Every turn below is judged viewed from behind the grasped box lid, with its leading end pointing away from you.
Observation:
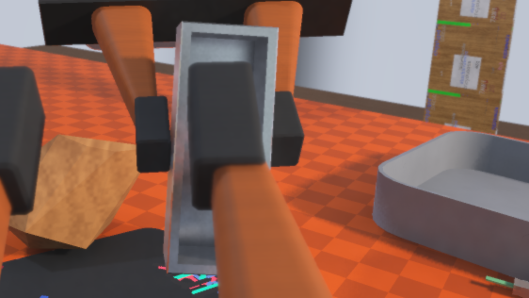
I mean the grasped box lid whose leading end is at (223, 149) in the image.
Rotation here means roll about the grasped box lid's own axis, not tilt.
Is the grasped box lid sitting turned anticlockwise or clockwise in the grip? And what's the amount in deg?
anticlockwise, 6°
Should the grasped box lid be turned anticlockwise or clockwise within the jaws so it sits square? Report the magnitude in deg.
clockwise, 6°
